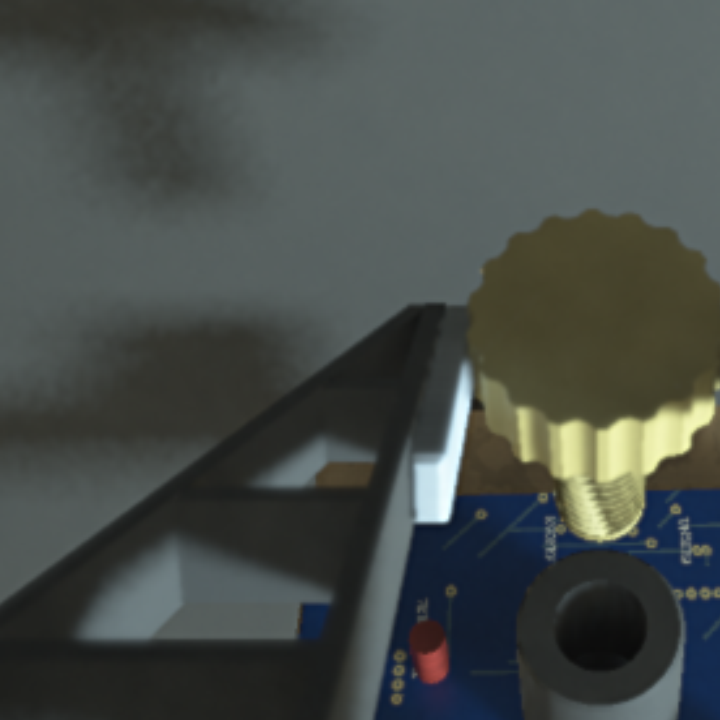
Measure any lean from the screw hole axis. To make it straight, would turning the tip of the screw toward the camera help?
Yes
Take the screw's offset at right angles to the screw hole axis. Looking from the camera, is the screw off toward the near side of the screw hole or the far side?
Far side
